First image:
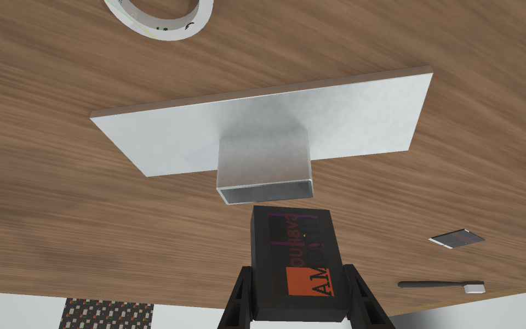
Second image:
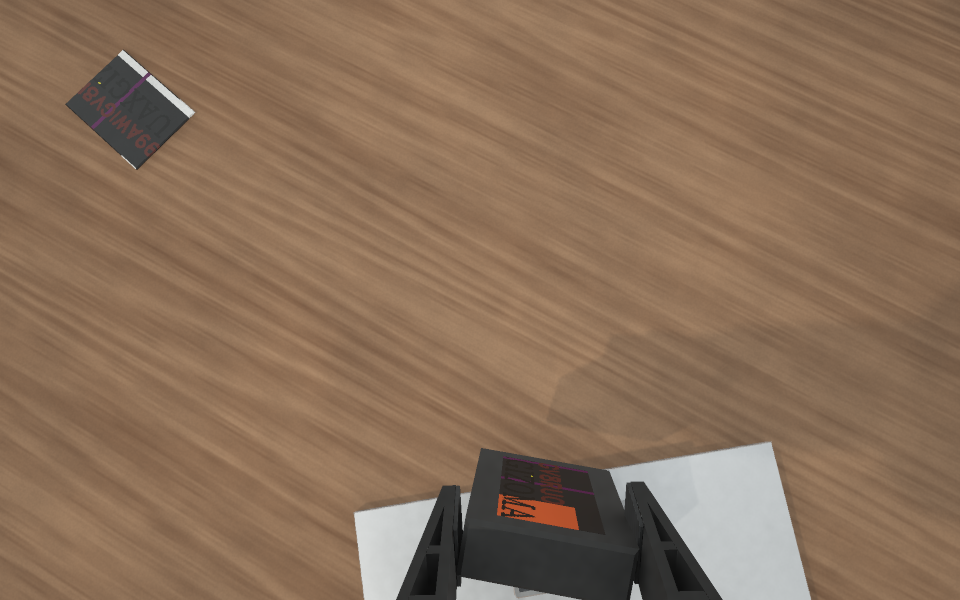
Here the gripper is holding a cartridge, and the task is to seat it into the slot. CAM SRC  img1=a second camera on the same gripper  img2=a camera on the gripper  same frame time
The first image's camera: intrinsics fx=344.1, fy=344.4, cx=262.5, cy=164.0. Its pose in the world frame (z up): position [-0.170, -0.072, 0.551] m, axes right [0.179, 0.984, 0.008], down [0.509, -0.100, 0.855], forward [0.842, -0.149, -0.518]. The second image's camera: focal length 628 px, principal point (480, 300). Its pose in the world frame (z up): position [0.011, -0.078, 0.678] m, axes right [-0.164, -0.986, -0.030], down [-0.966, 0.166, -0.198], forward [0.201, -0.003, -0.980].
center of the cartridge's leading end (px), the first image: (289, 214)
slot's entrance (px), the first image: (266, 193)
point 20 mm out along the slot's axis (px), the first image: (266, 235)
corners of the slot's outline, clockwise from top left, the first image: (219, 189), (308, 181), (310, 196), (228, 203)
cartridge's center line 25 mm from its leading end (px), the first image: (294, 257)
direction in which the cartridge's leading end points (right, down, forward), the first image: [-0.05, -0.68, 0.73]
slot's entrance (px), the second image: (581, 554)
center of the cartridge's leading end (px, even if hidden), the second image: (540, 480)
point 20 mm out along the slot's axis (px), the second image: (590, 569)
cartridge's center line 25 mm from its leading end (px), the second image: (543, 514)
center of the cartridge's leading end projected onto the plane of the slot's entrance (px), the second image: (540, 479)
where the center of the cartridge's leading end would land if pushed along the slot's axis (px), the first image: (289, 211)

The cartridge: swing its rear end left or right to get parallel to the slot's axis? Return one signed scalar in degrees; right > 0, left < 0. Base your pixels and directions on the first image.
-3.0

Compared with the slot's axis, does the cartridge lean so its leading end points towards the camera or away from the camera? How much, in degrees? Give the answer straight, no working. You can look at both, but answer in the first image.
15.7° away

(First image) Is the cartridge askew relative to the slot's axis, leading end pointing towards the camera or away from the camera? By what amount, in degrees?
15.7° away

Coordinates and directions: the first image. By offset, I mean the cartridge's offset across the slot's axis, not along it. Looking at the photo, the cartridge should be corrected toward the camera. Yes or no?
Yes

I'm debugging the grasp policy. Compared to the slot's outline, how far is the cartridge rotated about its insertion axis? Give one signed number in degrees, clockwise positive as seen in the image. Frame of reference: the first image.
19.2°

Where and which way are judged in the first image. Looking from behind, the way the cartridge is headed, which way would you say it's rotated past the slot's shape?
Clockwise.

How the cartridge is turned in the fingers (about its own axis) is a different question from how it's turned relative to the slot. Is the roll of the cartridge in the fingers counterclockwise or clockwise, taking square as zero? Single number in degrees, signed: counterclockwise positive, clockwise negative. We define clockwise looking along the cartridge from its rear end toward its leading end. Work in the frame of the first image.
-10.7

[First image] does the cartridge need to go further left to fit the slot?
yes

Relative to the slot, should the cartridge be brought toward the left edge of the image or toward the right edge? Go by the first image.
It should be brought toward the left edge.

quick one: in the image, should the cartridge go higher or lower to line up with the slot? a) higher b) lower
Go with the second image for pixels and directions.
b

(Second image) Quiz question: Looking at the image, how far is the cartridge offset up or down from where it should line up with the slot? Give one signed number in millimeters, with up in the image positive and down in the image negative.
+21 mm
